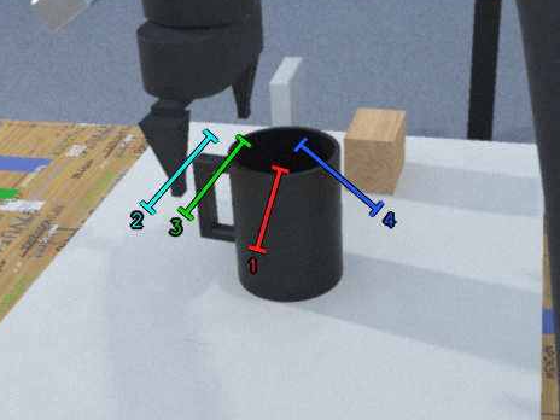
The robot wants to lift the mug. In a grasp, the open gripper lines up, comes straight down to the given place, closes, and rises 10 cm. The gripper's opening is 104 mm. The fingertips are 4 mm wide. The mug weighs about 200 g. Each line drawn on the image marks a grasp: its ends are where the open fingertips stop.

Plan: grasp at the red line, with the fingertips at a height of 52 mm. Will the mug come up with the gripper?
Yes.
